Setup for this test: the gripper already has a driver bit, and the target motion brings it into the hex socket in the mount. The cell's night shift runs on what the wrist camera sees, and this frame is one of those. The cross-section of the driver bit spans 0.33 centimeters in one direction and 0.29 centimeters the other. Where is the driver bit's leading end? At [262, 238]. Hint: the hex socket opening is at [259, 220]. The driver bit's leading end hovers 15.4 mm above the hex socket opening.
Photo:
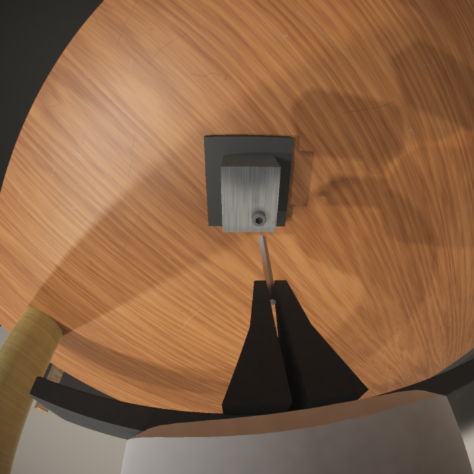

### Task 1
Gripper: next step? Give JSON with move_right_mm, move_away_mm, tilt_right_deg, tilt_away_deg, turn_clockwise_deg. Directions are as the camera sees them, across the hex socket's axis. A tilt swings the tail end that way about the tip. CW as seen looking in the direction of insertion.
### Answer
{"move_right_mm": 0.0, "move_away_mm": -0.3, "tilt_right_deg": 0, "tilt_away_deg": 0, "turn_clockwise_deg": 0}

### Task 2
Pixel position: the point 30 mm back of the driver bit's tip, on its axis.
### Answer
[269, 286]

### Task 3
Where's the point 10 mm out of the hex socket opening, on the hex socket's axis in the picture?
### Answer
[261, 231]
